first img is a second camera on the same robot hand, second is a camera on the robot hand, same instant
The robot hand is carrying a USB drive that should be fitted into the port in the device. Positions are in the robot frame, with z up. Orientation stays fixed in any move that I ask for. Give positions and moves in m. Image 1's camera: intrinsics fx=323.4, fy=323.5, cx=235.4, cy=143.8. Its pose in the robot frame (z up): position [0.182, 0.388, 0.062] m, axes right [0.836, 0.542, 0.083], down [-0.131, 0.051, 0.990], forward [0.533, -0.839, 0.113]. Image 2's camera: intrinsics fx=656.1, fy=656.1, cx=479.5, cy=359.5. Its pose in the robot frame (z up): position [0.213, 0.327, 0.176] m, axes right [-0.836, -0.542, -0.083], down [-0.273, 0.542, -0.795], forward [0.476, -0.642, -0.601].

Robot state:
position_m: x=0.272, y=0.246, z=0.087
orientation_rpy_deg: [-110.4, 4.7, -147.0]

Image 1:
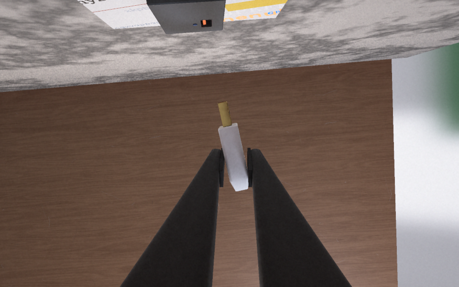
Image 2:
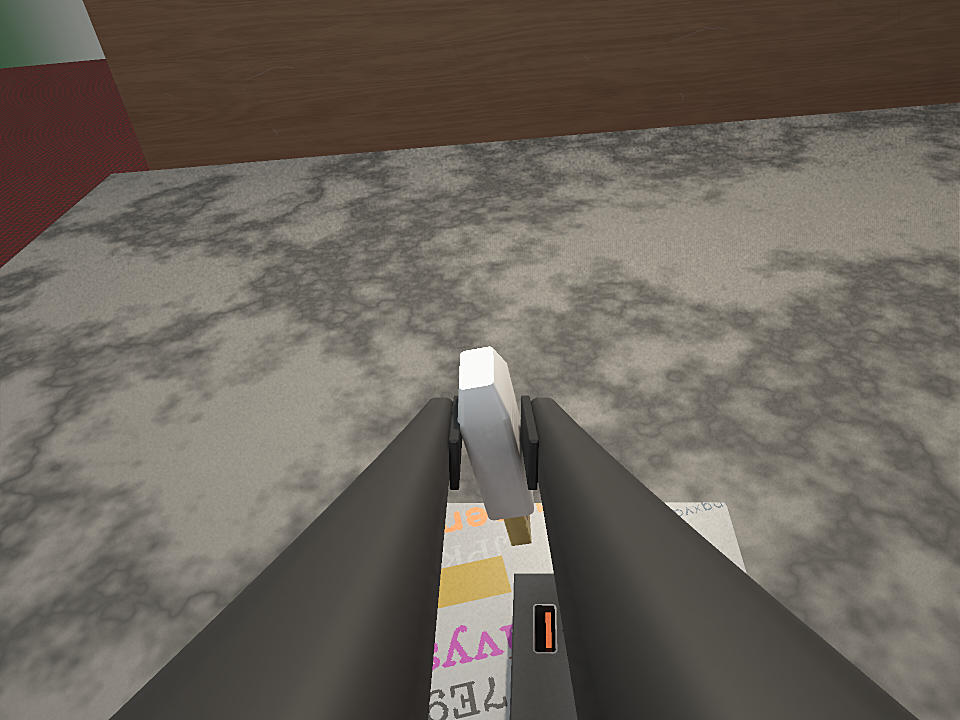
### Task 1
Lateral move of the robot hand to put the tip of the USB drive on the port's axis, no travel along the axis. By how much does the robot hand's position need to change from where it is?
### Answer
x=-0.005, y=0.000, z=0.000
